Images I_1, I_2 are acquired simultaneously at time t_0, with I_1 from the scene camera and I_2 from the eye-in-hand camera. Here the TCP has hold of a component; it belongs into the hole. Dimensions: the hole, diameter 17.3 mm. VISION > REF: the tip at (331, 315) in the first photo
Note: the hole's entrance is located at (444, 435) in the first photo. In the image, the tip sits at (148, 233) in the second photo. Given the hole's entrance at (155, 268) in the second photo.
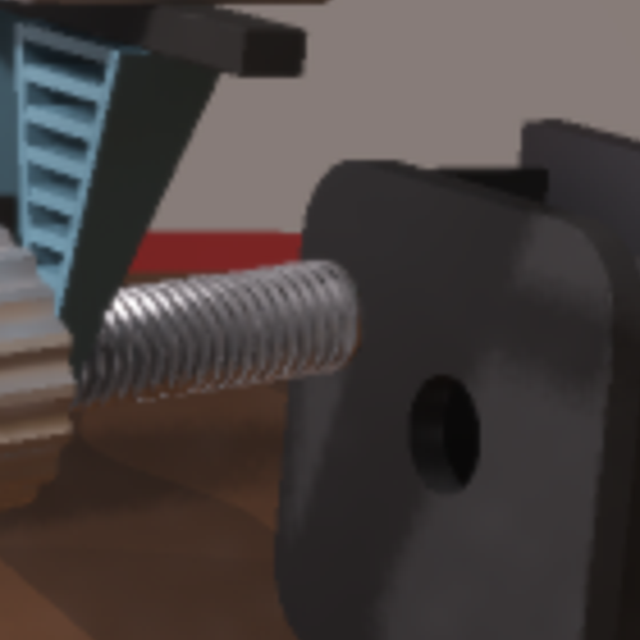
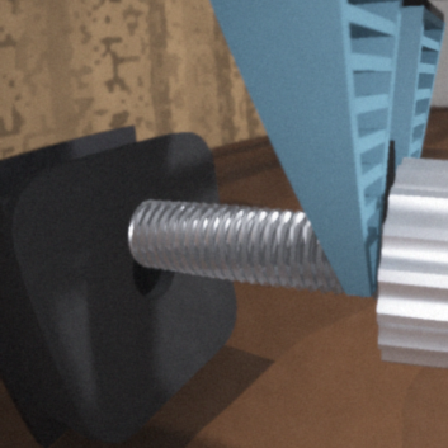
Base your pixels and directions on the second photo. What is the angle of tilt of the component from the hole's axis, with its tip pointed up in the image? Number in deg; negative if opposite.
1
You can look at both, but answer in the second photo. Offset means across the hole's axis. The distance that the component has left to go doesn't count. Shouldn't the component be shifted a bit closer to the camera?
No
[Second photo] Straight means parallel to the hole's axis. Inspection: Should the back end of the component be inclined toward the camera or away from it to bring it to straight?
The back end should be inclined 7° toward the camera.
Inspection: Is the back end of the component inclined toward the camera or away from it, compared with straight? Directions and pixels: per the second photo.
The back end is inclined 7° away from the camera.
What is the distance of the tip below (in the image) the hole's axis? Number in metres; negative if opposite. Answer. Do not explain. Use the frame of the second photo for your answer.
-0.0088
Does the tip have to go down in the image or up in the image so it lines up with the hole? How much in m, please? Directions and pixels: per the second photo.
down, 0.0088 m
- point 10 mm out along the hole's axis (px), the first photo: (385, 438)
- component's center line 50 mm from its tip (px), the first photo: (42, 357)
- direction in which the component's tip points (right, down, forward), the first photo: [0.80, -0.12, 0.59]
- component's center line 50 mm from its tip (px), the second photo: (352, 255)
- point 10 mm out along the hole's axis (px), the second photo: (179, 273)
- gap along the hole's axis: 0.0135 m
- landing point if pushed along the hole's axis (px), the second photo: (114, 229)
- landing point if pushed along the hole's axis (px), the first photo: (409, 311)
